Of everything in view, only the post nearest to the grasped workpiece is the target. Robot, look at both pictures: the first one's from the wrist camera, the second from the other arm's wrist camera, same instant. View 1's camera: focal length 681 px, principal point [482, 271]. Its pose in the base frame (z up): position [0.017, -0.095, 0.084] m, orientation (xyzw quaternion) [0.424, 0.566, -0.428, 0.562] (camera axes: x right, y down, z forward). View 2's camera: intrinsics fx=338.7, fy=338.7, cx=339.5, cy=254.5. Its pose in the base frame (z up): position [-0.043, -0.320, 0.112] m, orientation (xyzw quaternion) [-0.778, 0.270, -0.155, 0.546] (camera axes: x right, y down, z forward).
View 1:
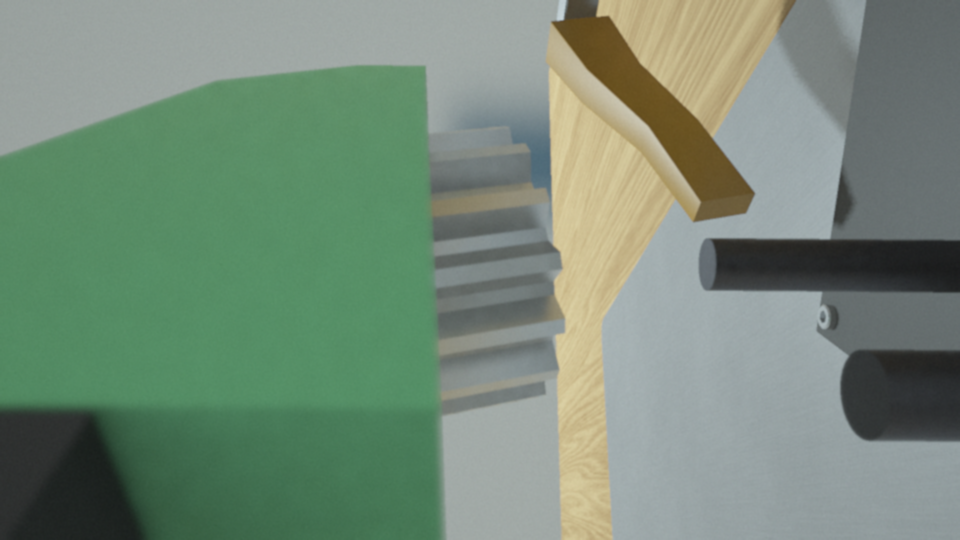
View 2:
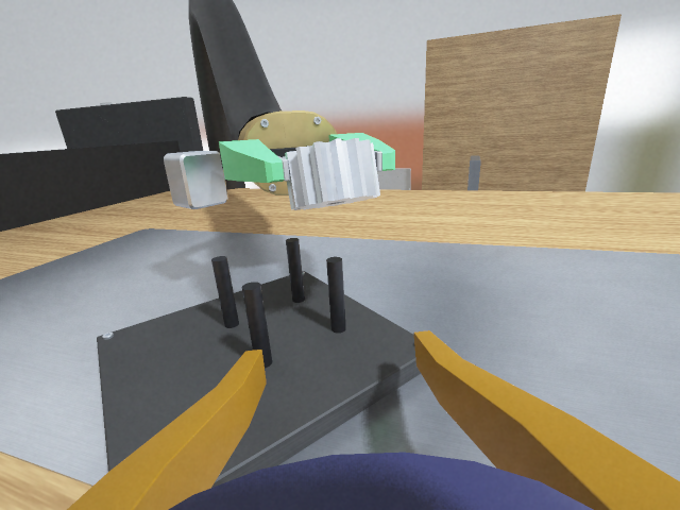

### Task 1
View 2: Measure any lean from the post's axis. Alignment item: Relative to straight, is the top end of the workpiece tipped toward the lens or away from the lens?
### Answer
The top end is tipped 16° away from the lens.

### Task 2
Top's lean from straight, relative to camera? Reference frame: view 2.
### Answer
16° away from the camera.

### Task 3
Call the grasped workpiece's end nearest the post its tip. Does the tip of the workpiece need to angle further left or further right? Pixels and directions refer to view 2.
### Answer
Further left

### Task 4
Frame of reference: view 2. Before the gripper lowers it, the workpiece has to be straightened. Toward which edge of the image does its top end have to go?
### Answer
Right

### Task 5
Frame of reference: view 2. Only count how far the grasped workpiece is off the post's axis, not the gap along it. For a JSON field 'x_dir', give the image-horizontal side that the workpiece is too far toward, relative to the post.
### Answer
right

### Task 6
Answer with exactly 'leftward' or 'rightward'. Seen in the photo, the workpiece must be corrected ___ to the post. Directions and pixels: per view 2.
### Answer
leftward

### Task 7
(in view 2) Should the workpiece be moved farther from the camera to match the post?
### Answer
Yes

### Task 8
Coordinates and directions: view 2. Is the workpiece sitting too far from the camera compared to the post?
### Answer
No
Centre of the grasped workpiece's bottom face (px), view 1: [513, 262]
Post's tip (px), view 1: [706, 264]
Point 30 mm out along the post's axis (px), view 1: [503, 262]
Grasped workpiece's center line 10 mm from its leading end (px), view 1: [449, 272]
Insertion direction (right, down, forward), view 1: [1.00, 0.01, 0.00]
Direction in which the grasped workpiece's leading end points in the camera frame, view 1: [0.96, -0.14, 0.25]
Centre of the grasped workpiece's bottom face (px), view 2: [335, 203]
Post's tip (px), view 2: [334, 259]
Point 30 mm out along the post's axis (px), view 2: [330, 199]
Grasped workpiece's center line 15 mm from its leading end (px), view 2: [330, 169]
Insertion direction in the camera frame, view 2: [0.05, 0.93, 0.36]
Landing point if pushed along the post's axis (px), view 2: [339, 260]
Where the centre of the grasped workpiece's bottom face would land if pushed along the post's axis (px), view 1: [700, 264]
